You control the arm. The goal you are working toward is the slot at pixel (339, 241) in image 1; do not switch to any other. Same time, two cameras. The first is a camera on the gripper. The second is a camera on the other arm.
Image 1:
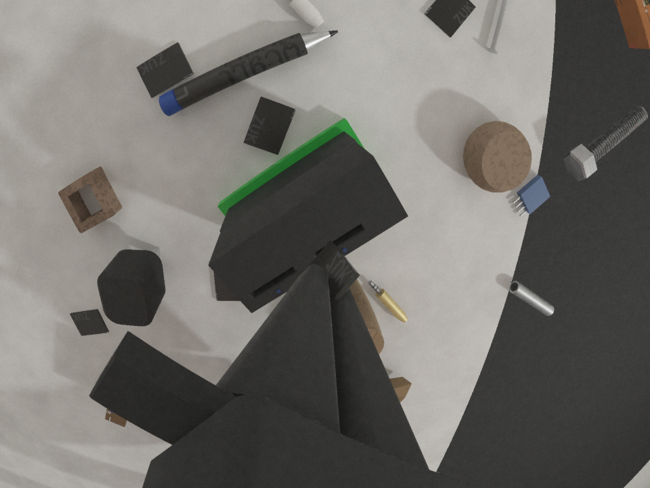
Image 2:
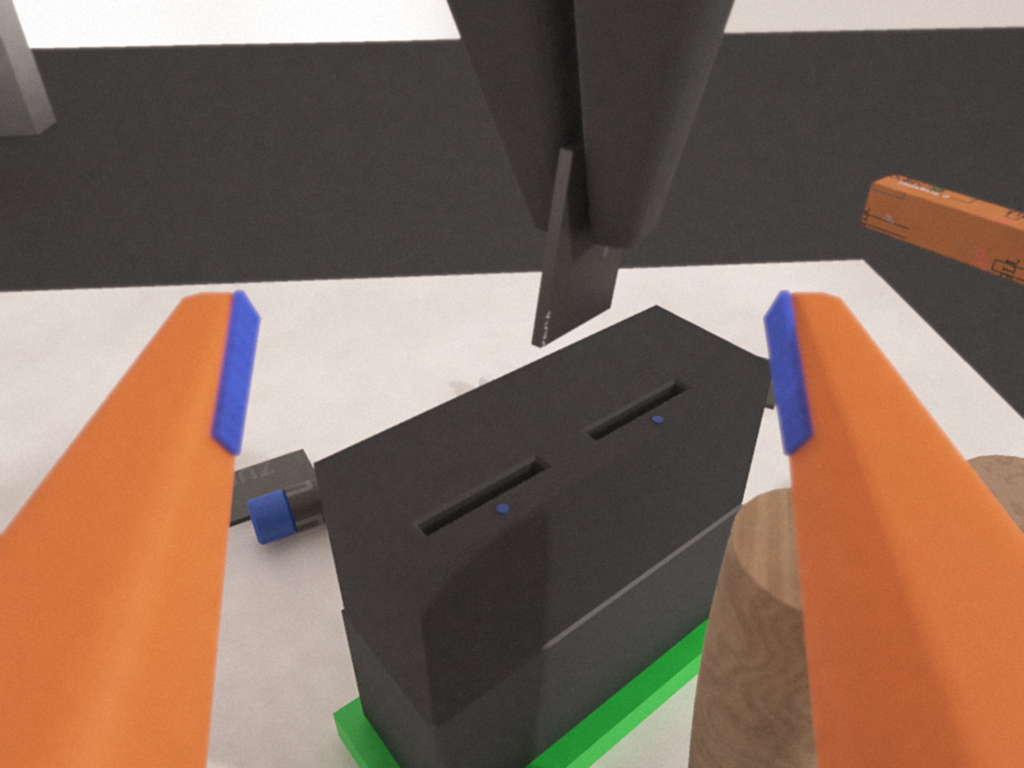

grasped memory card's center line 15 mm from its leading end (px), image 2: (587, 244)
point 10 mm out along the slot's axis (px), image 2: (642, 365)
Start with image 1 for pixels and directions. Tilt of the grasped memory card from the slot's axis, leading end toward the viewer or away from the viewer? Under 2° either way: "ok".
away
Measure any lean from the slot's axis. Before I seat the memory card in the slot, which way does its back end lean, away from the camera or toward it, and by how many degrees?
Toward the camera, by 3 degrees.
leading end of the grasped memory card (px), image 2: (573, 326)
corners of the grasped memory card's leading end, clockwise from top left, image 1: (329, 239), (333, 242), (296, 288), (292, 285)
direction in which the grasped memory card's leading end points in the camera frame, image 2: [-0.12, 0.86, 0.49]
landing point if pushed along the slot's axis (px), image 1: (309, 244)
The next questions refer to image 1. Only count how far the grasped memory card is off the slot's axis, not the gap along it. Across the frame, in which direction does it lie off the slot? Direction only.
left
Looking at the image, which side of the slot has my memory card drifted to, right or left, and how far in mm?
Left, 13 mm
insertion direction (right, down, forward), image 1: [-0.11, -0.42, 0.90]
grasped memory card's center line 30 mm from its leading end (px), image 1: (332, 298)
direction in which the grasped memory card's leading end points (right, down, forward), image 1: [-0.25, -0.33, 0.91]
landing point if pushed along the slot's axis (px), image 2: (568, 414)
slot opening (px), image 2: (637, 408)
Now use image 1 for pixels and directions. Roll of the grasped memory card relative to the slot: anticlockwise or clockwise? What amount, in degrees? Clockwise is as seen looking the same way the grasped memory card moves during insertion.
anticlockwise, 16°
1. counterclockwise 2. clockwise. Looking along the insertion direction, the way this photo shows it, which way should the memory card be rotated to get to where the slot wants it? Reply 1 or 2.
2
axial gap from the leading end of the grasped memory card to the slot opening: 20 mm
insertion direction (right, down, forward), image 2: [0.01, 0.81, 0.58]
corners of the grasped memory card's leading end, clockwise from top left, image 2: (530, 345), (600, 305), (610, 309), (541, 349)
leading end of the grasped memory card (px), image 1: (312, 264)
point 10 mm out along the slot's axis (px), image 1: (342, 251)
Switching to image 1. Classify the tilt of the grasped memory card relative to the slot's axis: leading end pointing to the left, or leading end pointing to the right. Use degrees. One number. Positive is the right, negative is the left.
-9
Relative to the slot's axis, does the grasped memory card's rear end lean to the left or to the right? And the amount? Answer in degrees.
right, 9°
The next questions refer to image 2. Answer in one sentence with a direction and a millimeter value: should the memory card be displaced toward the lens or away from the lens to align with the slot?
It should be displaced 4 mm away from the lens.
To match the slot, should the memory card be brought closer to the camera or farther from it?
Farther
